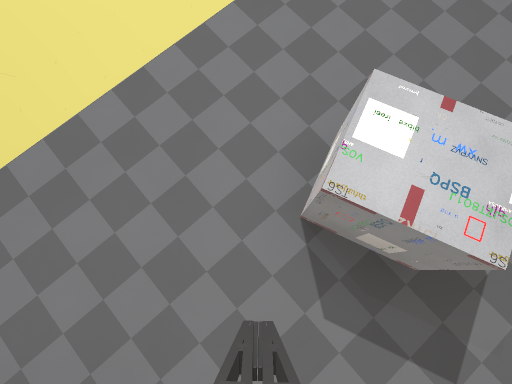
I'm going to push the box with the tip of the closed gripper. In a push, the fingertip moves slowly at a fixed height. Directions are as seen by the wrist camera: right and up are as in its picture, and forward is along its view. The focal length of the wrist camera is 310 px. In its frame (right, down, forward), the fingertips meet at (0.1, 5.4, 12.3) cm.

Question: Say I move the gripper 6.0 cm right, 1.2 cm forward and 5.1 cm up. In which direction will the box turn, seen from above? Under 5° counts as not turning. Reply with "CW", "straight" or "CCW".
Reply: straight

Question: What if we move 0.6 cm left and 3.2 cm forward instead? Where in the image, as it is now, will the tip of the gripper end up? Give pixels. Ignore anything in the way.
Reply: (246, 299)
